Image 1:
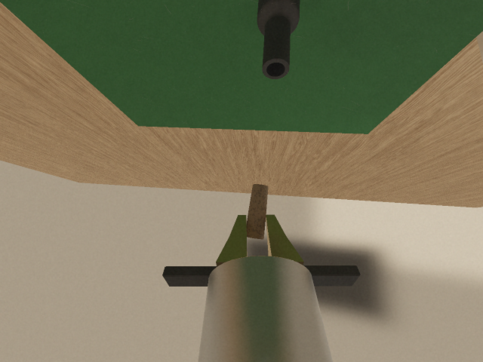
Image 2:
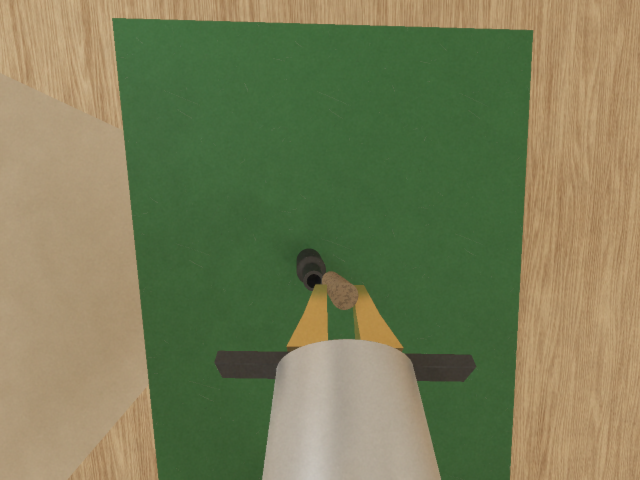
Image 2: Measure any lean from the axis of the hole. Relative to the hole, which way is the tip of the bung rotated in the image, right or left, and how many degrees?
Left, 3 degrees
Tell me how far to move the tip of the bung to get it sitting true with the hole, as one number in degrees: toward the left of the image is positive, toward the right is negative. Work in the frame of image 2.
-3°
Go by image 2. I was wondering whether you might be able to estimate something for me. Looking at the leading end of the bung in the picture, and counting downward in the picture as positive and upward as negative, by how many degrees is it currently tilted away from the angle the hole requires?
+3°
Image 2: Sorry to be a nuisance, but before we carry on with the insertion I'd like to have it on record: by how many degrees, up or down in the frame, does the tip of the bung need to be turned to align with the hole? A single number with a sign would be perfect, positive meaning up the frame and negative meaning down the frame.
+3°
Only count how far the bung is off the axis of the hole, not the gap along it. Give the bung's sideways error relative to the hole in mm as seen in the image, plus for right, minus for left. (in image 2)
+5.8 mm
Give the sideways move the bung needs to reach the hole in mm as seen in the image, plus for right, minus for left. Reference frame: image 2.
-5.8 mm
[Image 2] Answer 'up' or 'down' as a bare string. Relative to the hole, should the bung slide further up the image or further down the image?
down
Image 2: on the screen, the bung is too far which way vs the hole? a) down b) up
b
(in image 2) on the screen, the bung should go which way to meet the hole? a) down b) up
a
